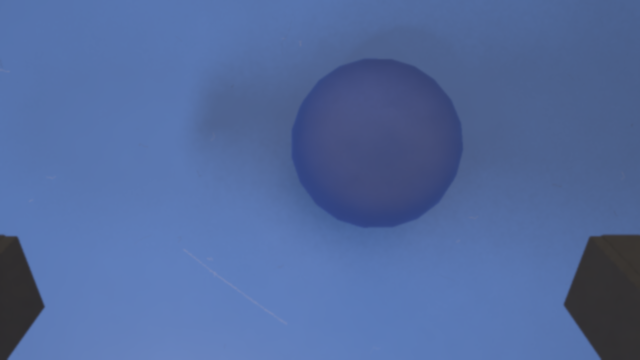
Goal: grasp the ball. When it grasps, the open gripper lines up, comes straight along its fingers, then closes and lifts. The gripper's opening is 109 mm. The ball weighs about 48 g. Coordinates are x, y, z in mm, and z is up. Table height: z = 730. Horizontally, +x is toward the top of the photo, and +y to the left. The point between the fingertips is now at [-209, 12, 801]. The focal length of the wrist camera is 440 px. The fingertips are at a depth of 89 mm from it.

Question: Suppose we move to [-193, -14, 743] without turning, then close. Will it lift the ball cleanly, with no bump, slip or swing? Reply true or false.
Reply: false
